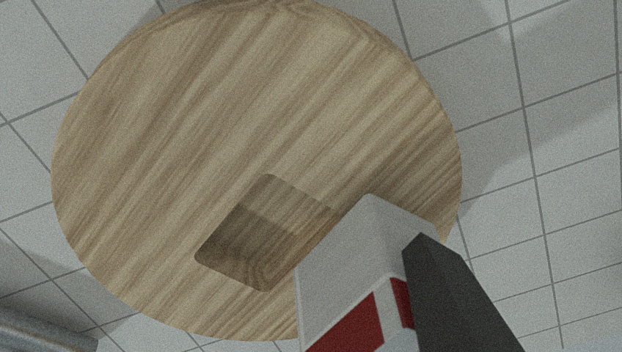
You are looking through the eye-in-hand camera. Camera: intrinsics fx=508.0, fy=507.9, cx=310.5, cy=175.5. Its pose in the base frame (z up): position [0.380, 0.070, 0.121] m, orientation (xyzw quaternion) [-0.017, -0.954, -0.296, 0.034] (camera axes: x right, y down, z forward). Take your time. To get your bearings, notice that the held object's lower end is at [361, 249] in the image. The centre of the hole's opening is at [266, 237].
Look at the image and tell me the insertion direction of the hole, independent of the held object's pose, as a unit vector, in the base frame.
[0.00, 0.00, -1.00]
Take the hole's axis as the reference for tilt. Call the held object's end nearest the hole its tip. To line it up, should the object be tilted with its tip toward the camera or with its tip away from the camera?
Tilt it 5° with its tip away from the camera.
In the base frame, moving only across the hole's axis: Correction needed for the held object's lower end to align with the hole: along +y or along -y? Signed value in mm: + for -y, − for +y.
0
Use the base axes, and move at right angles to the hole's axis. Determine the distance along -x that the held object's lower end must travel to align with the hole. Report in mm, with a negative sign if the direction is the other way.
-26
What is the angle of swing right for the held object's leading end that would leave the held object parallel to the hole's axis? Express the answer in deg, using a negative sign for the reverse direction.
1
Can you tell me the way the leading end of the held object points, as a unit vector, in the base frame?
[0.02, -0.09, -1.00]
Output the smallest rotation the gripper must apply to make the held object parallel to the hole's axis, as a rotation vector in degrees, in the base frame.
[5, 1, 0]
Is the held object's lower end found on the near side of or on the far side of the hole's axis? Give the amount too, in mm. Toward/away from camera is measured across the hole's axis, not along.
far side, 2 mm
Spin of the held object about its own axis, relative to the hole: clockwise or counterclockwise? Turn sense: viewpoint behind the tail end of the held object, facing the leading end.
counterclockwise
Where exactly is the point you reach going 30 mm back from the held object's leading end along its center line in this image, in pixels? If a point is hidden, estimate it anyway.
[384, 348]
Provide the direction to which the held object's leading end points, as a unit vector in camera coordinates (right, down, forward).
[-0.09, -0.63, 0.77]
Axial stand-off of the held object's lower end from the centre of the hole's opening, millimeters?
6 mm
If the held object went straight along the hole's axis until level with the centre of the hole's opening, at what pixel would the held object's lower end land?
[358, 233]
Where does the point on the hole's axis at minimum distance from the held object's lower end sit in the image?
[266, 253]
